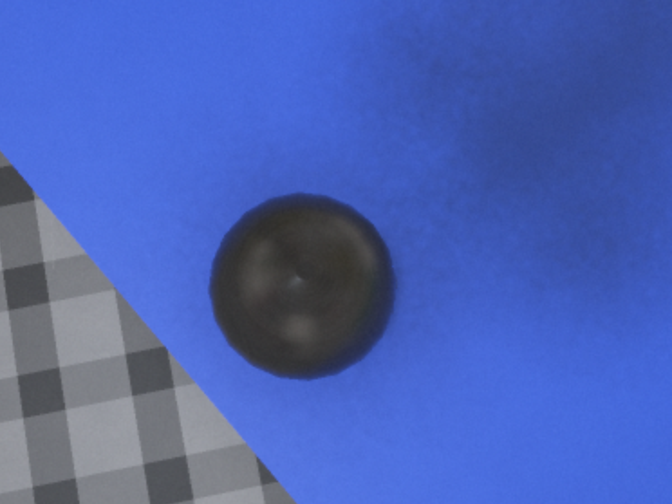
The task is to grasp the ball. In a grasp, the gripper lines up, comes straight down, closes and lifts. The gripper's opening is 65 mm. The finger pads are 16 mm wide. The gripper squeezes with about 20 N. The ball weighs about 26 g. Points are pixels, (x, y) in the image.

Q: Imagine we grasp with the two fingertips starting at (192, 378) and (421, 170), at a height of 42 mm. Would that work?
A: No
